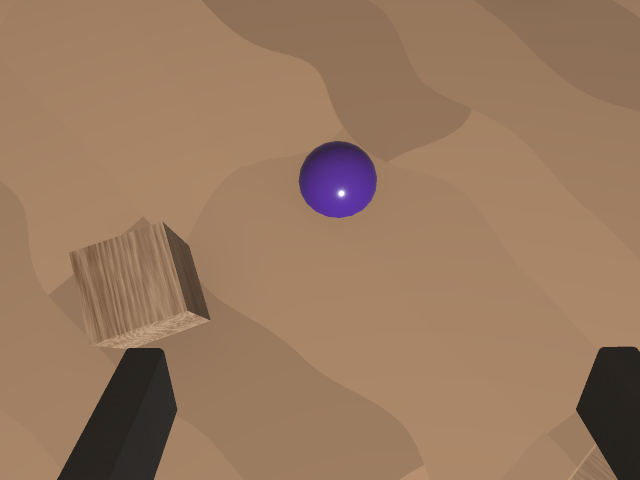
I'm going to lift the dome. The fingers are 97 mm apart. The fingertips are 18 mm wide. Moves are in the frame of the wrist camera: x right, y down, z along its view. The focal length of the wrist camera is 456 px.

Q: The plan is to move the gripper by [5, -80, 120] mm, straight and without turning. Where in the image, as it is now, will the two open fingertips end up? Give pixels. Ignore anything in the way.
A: [259, 146] and [454, 145]

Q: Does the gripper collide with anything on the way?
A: No.
